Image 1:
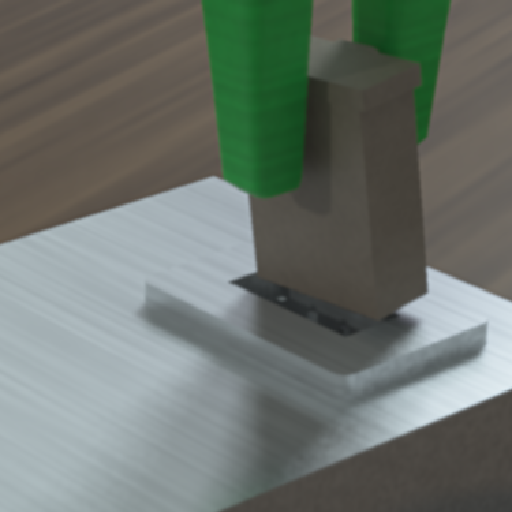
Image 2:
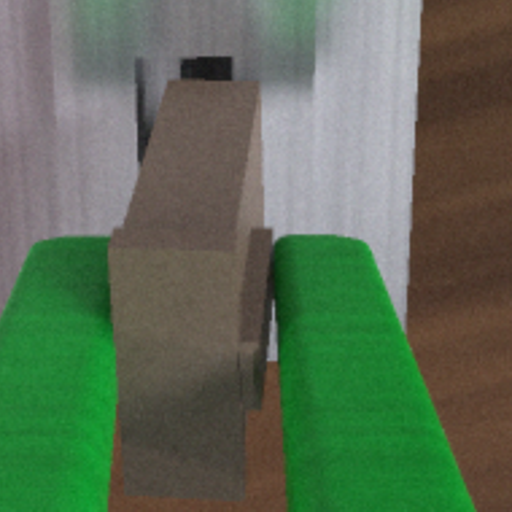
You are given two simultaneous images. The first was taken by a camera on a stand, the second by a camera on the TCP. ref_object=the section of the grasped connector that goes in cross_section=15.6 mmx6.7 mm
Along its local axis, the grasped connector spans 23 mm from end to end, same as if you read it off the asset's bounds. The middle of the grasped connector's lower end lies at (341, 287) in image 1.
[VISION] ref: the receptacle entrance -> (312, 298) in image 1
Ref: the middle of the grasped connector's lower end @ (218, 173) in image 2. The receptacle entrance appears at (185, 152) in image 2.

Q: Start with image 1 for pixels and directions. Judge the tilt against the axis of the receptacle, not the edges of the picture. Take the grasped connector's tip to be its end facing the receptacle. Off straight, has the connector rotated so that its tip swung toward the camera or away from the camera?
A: Away from the camera
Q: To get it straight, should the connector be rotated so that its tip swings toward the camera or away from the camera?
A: Toward the camera
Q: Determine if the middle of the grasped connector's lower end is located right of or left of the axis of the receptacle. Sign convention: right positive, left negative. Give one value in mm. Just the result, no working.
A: 2.6
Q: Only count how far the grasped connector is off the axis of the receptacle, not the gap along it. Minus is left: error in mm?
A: 2.6 mm
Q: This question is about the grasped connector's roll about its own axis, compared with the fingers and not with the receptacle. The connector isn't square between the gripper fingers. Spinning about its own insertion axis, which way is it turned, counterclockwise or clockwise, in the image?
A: counterclockwise
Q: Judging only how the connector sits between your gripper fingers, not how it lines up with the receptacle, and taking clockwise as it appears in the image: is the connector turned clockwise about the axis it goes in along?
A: No
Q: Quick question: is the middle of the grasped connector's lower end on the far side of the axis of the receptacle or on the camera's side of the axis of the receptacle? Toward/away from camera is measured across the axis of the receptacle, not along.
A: far side
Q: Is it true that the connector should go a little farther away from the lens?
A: No
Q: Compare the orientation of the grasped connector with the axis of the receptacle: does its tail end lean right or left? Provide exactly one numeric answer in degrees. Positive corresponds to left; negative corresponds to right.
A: 6
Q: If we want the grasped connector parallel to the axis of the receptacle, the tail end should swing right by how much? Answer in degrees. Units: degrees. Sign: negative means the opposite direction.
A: 6
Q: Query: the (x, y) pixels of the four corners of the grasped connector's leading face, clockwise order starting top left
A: (257, 279), (307, 253), (428, 295), (377, 323)
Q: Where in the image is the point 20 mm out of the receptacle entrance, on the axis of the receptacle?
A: (318, 95)
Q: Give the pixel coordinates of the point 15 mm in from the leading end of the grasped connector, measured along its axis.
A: (328, 138)
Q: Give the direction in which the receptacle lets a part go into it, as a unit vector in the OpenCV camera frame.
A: [0.02, 0.90, 0.43]
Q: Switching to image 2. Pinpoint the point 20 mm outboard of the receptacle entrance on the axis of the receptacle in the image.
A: (178, 335)
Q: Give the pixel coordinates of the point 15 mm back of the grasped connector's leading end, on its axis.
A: (193, 296)
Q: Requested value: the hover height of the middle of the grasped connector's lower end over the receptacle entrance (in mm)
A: 0.9
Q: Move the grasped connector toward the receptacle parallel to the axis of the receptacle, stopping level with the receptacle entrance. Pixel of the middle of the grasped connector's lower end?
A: (218, 167)
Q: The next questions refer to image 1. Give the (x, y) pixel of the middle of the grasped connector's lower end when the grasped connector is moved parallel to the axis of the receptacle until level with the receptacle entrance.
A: (341, 295)
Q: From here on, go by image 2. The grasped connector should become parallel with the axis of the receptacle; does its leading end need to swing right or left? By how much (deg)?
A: 6 degrees left
